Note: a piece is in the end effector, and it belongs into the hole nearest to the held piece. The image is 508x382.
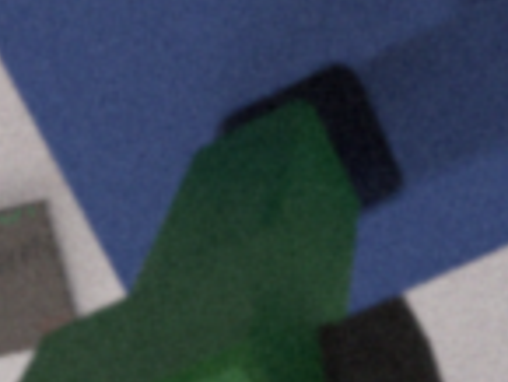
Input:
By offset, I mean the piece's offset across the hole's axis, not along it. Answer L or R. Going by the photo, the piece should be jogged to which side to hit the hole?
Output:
R

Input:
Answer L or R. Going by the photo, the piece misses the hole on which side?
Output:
L

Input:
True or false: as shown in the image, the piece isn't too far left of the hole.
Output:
False

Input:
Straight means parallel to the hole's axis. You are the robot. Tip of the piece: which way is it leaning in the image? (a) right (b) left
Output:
a

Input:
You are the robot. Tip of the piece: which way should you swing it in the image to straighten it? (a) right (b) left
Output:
b

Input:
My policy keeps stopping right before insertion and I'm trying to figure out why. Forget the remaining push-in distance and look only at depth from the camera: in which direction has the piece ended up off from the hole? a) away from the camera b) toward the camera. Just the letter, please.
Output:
a
